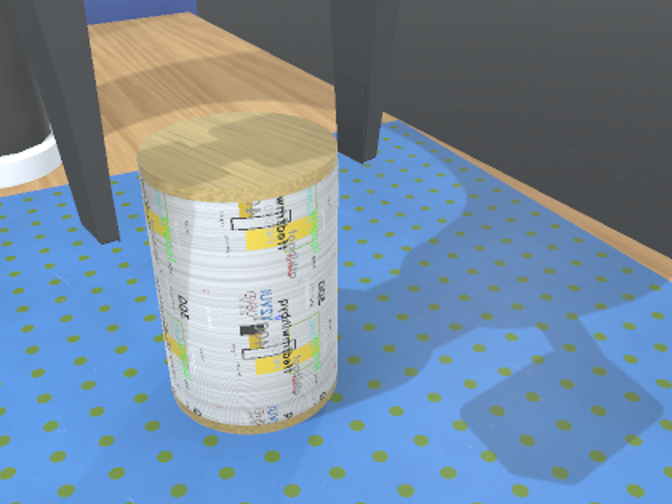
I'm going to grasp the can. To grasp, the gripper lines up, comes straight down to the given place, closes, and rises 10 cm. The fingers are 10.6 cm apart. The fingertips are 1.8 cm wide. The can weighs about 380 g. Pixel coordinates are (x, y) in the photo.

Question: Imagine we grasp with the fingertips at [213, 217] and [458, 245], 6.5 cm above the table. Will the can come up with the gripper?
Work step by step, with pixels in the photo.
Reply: Way in: a finger hits the can at [207, 115].
Answer: No
